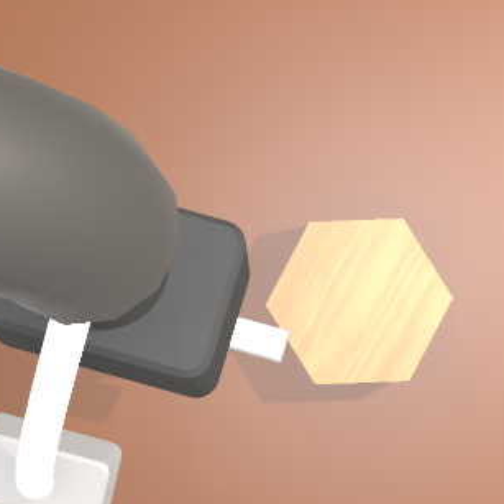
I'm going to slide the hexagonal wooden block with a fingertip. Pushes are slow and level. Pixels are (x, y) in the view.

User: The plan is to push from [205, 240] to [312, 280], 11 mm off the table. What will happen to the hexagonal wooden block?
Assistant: It slides along with almost no turn.
